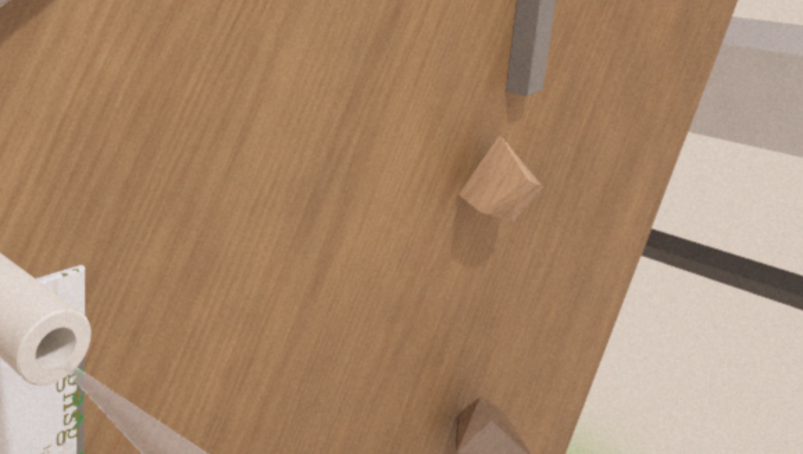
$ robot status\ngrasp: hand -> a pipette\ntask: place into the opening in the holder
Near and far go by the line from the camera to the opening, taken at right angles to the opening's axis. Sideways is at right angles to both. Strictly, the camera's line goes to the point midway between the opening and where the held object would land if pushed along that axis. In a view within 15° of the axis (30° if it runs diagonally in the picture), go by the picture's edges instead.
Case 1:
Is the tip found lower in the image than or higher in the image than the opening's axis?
lower
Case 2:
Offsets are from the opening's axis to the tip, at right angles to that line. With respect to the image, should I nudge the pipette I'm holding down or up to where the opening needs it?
up
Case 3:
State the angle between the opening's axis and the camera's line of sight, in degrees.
42°
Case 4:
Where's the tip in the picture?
[68, 366]
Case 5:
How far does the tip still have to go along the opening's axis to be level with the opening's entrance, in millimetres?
6.0 mm
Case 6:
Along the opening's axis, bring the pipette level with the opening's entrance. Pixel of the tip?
[51, 352]
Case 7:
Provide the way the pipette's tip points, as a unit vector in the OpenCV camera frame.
[-0.73, -0.25, 0.64]
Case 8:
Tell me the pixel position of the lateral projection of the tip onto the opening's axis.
[72, 361]
